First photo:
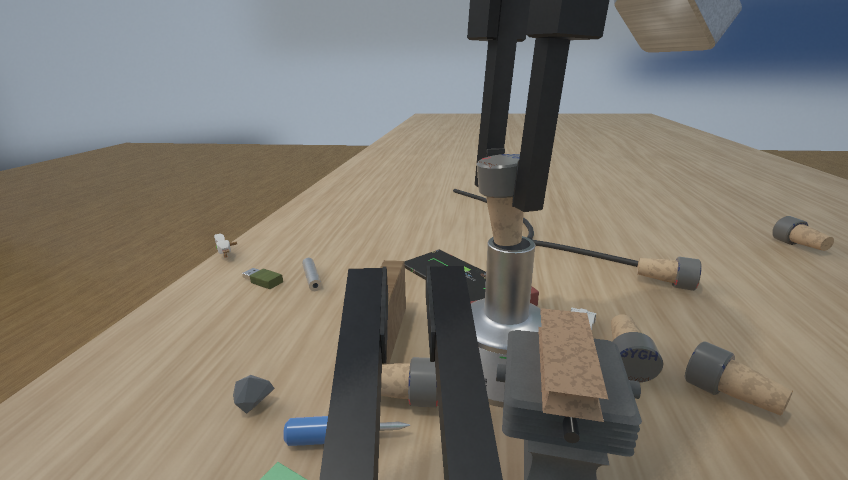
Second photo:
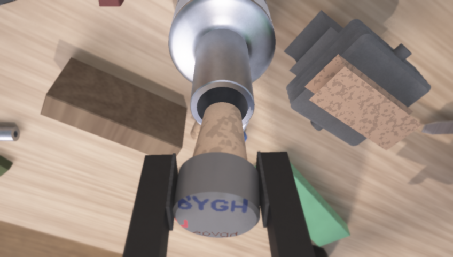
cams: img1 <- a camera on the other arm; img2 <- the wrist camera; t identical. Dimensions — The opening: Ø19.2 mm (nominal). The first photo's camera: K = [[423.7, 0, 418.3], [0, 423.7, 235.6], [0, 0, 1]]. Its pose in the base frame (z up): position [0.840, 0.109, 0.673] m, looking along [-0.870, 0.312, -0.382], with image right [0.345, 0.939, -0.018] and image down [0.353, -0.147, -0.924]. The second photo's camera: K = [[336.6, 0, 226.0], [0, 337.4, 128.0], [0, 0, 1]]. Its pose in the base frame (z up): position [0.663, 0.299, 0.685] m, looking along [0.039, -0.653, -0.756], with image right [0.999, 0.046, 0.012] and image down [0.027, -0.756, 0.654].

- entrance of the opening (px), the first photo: x=511, y=242
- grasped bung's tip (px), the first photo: x=507, y=240
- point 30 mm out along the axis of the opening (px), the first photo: x=515, y=186
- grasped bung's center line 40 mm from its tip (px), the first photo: x=503, y=164
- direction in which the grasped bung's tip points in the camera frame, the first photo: [0.13, 0.92, 0.37]
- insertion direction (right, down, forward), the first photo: [0.02, 0.92, 0.38]
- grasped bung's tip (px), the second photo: x=222, y=116
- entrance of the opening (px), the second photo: x=222, y=108
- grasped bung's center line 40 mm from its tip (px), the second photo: x=216, y=212
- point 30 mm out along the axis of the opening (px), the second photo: x=222, y=168
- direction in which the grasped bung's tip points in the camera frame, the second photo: [0.04, -0.73, 0.69]
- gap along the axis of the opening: 1.8 mm
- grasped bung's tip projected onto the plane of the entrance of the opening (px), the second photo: x=222, y=113
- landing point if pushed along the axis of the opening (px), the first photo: x=507, y=243
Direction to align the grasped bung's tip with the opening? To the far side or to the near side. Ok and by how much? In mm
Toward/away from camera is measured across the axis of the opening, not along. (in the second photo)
near side, 2.4 mm
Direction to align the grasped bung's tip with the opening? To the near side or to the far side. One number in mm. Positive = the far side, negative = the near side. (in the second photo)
-2.4
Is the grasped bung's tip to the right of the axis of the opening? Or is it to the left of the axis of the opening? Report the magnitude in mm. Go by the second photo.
right, 0.1 mm
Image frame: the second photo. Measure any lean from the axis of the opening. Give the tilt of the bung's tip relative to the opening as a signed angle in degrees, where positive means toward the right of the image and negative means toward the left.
+3°
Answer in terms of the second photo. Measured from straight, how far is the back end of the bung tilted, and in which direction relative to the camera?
6°, away from the camera
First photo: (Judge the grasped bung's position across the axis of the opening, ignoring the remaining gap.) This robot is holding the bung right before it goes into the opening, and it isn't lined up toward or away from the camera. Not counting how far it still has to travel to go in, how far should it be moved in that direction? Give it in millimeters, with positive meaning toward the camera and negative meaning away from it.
-1.4 mm
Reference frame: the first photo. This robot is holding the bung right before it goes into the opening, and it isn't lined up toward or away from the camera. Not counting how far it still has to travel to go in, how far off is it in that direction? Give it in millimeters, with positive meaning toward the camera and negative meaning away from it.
+1.4 mm
